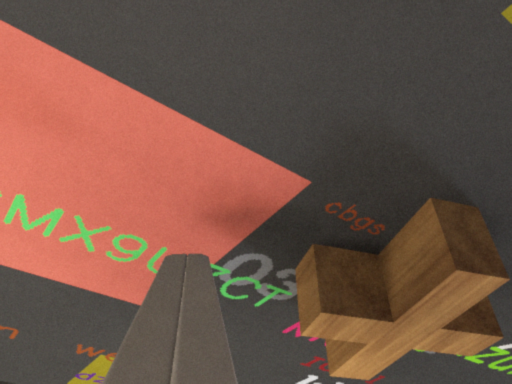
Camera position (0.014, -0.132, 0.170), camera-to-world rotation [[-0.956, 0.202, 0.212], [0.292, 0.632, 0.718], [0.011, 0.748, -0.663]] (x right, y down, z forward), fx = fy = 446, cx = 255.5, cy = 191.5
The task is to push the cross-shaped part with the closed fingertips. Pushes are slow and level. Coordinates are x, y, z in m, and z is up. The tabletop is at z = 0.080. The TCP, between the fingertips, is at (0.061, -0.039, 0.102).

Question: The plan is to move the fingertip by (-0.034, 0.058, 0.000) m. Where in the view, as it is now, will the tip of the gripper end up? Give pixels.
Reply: (344, 327)

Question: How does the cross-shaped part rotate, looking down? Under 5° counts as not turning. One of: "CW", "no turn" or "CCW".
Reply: CCW
